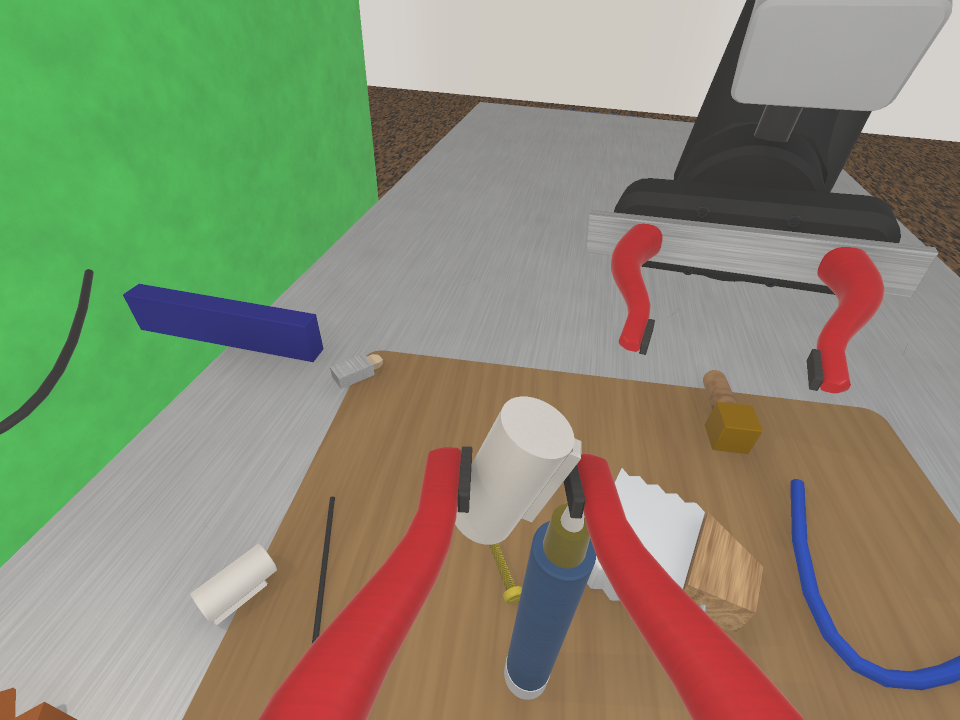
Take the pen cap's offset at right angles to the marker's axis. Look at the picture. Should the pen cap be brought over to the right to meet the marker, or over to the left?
right

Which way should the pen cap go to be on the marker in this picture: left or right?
right

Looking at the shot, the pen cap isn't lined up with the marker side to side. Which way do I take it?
Right

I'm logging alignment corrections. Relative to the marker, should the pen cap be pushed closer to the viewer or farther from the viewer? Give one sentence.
It should be pushed farther from the viewer.

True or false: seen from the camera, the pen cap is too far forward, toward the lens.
True

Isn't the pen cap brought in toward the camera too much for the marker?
Yes

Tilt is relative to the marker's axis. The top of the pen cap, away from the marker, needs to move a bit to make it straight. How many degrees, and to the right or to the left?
17° to the left

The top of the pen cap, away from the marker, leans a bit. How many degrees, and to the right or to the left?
17° to the right

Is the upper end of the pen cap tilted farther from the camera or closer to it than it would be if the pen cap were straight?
farther

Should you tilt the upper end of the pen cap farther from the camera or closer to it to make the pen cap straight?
closer
